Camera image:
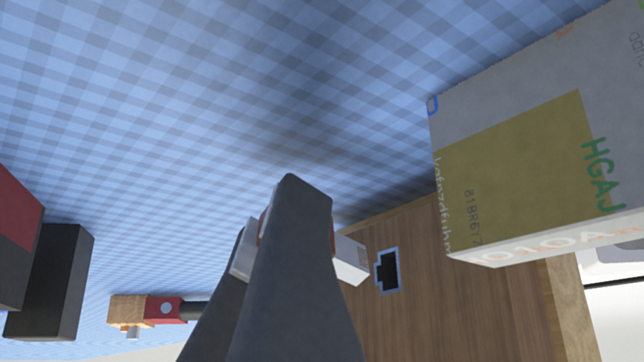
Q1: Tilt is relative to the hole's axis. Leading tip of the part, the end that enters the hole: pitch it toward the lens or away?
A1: Away
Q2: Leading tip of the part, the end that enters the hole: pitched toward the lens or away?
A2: Toward the lens
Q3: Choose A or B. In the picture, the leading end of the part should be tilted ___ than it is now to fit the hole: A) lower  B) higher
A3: B
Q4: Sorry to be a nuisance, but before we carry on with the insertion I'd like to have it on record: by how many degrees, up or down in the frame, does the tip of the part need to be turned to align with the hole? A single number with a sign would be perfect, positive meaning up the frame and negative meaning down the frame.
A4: +13°
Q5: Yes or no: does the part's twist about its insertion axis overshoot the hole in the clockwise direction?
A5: No
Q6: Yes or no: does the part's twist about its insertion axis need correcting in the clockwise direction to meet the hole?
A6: Yes
